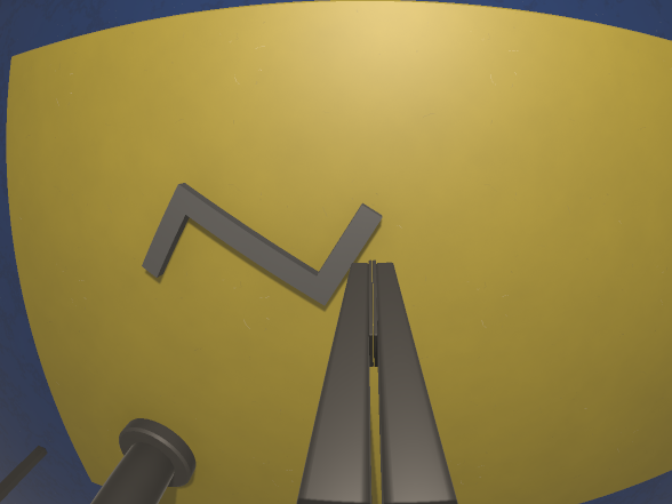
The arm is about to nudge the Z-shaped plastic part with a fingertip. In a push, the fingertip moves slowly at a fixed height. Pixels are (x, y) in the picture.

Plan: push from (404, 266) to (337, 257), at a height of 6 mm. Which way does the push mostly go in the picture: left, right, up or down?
left

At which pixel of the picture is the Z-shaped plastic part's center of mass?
(250, 243)

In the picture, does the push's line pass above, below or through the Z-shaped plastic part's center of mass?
Through it

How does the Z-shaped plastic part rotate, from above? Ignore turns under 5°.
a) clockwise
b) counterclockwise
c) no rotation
c
